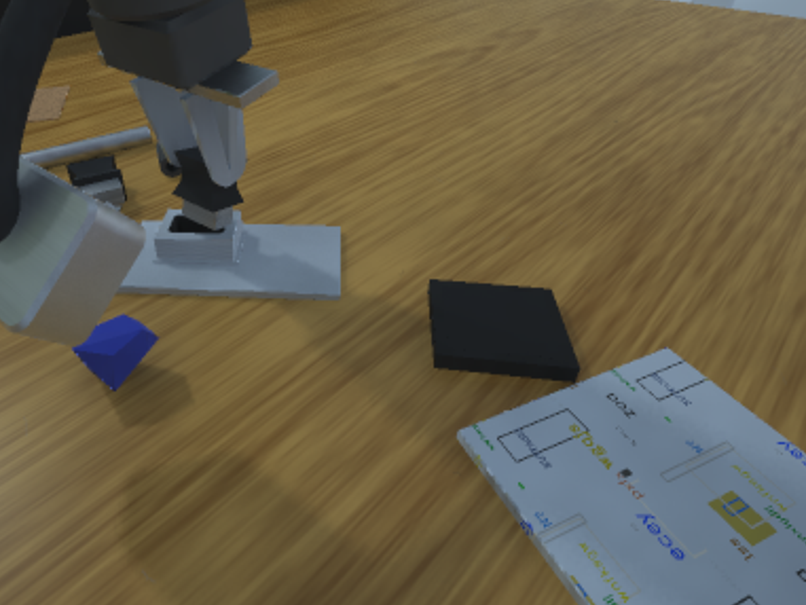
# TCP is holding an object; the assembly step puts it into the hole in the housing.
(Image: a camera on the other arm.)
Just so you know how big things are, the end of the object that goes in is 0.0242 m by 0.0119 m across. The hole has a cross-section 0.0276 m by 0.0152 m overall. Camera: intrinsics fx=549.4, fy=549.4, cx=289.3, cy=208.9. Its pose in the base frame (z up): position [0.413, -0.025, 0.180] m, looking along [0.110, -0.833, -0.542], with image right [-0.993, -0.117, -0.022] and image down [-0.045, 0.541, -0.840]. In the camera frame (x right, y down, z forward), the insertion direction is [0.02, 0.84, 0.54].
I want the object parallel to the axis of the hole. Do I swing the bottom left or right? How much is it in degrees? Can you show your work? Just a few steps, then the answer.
Bottom at (206, 219)
20 mm back along its center line: (208, 182)
If it were straight, that would be at (202, 185)
The difference has a component of 6.9 px right
At about 2.08 px/mm, that's 6.9 / 2.08 = 3.3 mm
Its rear end leans asin(3.3 / 20) = 9° that way, so its bottom points left
Answer: Right, 9°

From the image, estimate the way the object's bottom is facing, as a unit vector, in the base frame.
[0.11, 0.19, -0.98]

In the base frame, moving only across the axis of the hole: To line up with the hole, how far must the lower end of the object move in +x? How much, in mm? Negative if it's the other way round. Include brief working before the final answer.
Move right ≈ -4.3 mm, along [-0.95, -0.32, 0.00]
Move away from the camera ≈ 8.0 mm, along [0.32, -0.95, 0.00]
x: -4.3 × -0.95 + 8.0 × 0.32 = 6.6 mm
Answer: 6.6

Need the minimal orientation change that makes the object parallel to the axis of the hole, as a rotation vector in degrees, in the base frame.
[-11, 7, 0]

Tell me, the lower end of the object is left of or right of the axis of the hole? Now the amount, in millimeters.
Right, 4.3 mm

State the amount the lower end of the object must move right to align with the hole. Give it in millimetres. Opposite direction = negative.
-4.3

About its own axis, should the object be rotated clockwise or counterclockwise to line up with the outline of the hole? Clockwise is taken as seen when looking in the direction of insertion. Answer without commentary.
Counterclockwise

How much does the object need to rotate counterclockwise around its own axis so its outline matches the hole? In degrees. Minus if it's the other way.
35

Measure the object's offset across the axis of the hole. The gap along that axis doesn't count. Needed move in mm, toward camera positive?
-8.0 mm

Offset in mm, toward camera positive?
8.0 mm

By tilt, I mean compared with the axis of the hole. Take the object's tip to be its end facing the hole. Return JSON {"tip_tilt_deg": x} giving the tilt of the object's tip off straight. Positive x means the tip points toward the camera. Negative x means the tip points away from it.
{"tip_tilt_deg": 8}

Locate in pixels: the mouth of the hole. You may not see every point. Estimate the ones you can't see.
(198, 223)

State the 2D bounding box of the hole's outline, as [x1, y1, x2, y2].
[168, 215, 227, 232]

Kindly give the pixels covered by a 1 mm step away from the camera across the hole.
1.1

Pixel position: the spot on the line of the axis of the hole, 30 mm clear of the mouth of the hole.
(191, 173)

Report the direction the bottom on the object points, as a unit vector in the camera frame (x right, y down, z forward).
[-0.11, 0.92, 0.38]

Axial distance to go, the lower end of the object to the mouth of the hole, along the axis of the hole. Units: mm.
7.0 mm

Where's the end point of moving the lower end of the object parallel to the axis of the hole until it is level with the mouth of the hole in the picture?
(208, 231)
